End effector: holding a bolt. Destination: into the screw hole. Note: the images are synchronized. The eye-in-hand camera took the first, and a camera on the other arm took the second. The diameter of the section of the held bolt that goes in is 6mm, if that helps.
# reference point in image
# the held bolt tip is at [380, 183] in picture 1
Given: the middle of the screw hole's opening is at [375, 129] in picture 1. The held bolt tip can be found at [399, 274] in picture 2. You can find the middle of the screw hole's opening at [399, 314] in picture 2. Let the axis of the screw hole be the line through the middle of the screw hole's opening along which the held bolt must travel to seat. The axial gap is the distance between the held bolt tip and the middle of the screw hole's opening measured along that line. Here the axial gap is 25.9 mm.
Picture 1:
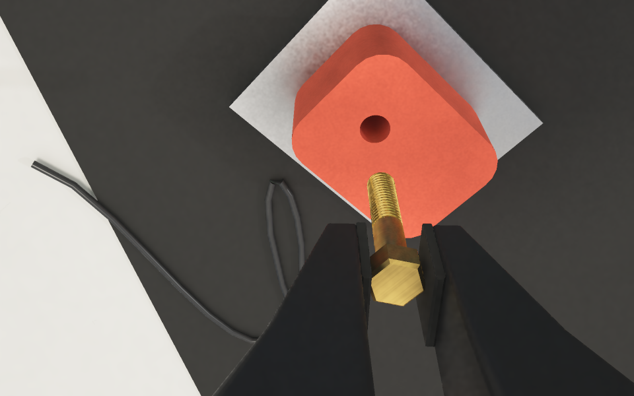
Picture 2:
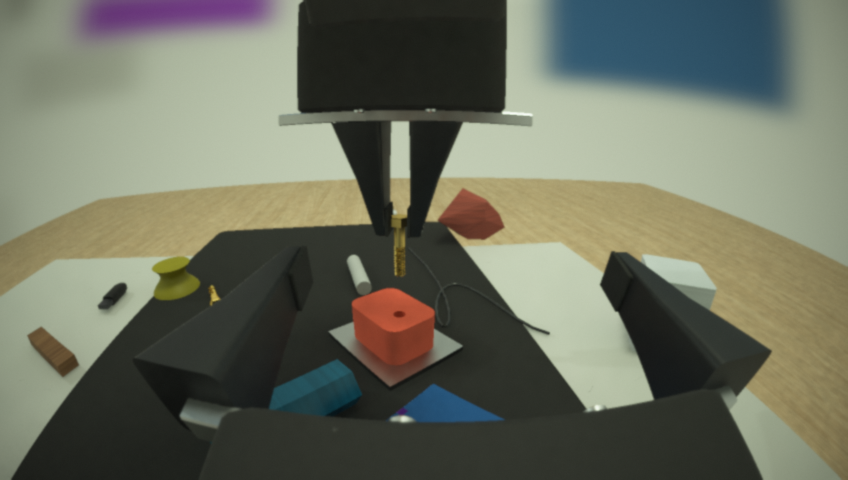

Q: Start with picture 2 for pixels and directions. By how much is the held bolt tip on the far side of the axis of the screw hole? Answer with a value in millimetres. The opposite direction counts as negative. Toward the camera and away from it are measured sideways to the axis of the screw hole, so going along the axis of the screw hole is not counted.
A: 0.3
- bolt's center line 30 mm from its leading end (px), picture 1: [394, 271]
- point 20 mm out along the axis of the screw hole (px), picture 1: [381, 168]
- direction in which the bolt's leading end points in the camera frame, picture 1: [0.01, -0.53, 0.85]
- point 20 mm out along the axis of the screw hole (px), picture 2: [398, 284]
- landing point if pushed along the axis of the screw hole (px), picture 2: [400, 313]
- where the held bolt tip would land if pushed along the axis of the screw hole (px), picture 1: [372, 130]
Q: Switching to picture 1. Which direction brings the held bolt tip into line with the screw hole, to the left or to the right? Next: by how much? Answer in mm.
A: right, 0.7 mm
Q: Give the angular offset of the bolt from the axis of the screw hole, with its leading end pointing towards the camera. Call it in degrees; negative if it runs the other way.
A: 0
